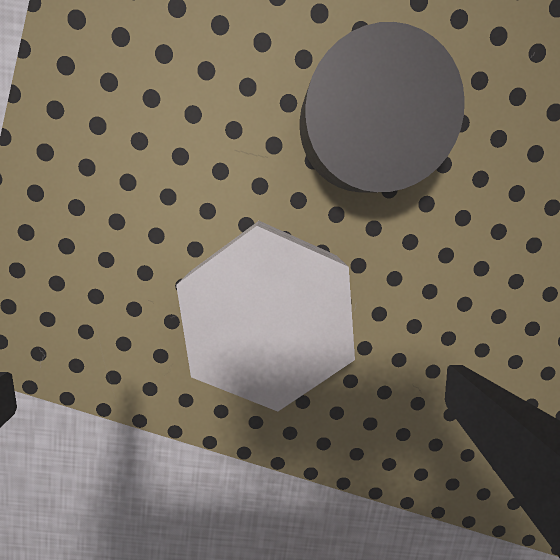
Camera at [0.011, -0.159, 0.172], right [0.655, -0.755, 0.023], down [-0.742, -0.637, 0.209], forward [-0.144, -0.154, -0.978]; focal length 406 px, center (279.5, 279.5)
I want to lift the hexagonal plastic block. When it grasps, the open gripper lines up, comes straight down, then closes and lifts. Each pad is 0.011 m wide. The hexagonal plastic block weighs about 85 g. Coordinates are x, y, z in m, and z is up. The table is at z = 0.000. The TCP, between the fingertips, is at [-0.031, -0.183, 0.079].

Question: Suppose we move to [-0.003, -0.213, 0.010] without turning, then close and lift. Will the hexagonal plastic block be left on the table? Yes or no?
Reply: Yes

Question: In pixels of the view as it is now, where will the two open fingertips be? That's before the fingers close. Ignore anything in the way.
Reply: [217, 308] and [474, 305]

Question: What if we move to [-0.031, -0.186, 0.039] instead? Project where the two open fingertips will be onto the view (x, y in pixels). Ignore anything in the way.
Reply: [93, 340] and [403, 335]

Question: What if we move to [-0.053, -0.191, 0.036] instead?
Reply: [73, 390] and [369, 385]

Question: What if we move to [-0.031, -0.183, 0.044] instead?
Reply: [78, 341] and [402, 336]
